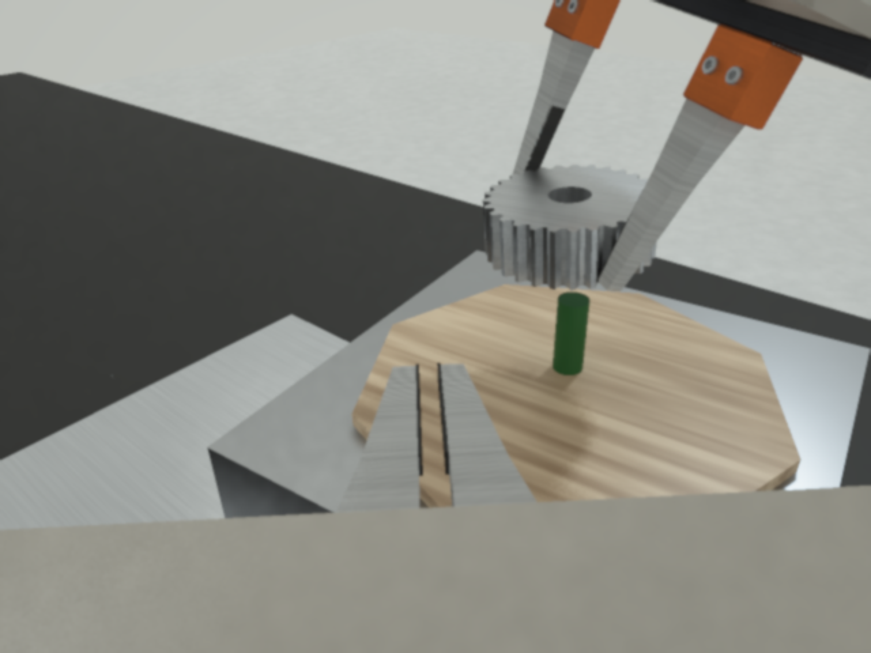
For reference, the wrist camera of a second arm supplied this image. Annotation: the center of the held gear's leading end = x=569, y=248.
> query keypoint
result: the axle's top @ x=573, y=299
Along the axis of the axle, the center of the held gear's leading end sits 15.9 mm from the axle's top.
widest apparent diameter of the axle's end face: 33 px
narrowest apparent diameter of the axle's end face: 15 px
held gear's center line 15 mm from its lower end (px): x=569, y=203
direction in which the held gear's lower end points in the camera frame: [0.09, 0.84, 0.53]
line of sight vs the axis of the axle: 61.3°
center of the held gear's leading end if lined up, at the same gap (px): x=578, y=253
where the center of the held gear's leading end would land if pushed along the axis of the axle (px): x=565, y=294
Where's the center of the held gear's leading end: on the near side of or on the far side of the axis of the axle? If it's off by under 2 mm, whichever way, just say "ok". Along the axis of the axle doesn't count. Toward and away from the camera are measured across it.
far side
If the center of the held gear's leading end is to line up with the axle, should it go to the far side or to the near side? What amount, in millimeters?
near side, 3.0 mm
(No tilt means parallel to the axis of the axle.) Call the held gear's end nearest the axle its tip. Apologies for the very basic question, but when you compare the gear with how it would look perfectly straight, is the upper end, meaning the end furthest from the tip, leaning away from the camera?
No
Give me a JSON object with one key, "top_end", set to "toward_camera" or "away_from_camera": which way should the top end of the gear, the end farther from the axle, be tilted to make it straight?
{"top_end": "away_from_camera"}
